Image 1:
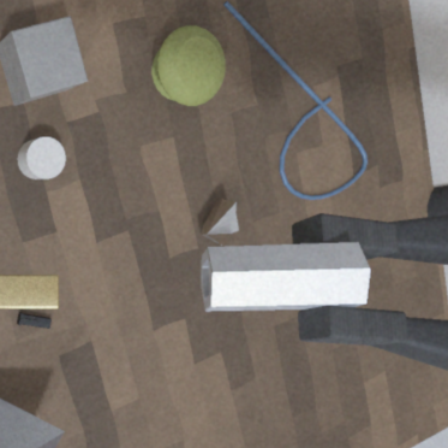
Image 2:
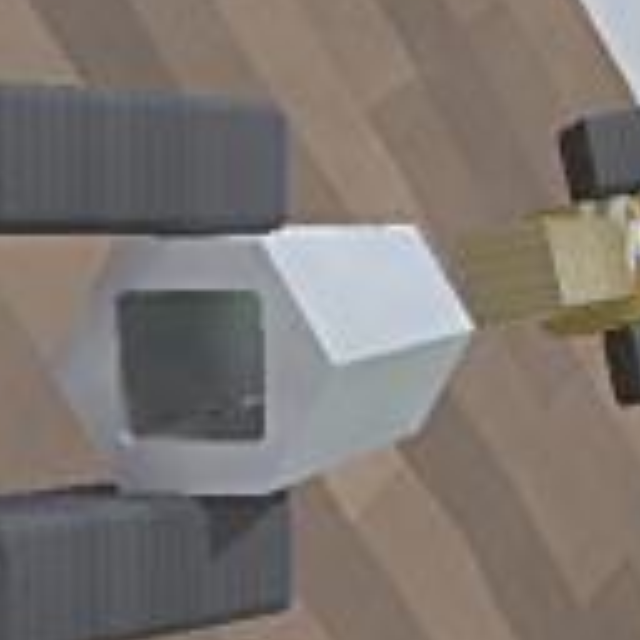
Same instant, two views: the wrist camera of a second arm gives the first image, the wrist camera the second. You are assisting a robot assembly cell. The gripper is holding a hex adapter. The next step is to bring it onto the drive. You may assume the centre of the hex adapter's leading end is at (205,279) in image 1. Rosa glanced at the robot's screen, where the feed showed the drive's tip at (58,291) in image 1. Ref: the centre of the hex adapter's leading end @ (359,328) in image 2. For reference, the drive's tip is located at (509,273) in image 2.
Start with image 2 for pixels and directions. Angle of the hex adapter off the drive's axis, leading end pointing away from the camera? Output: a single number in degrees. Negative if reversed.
3

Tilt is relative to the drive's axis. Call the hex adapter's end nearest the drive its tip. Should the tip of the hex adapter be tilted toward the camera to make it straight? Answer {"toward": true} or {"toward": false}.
{"toward": true}

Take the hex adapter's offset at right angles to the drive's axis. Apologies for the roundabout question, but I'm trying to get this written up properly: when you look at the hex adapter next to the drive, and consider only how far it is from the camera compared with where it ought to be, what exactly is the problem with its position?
It's too far from the camera
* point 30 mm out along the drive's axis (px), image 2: (415,281)
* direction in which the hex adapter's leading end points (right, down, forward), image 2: [0.13, -0.04, 0.99]
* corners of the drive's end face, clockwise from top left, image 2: (453,237), (544,215), (565,310), (474,330)
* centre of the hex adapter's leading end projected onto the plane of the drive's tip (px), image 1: (58,279)
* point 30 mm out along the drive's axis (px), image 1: (164,291)

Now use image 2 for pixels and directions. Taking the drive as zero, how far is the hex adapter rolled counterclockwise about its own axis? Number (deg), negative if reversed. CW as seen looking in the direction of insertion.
-12
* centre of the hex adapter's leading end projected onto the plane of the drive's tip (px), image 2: (500,309)
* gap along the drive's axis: 42.0 mm
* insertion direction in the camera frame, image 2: [0.19, -0.03, 0.98]
